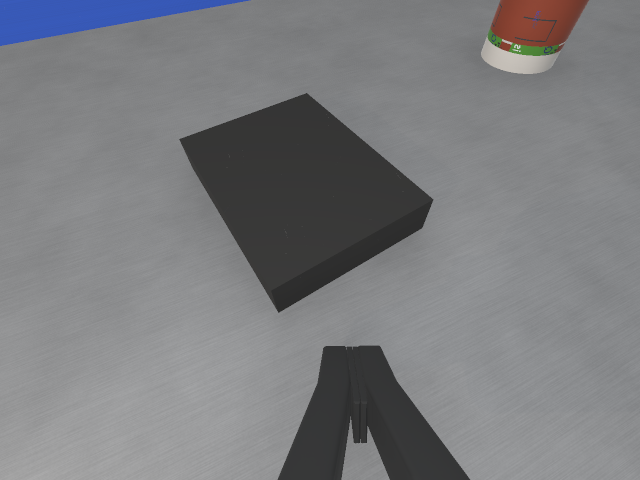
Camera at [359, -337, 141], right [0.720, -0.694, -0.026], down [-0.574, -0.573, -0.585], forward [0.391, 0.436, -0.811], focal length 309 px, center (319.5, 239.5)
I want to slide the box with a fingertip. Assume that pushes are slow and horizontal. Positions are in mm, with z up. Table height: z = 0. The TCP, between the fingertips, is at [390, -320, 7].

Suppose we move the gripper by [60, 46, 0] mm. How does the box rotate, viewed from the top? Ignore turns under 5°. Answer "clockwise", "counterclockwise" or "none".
counterclockwise
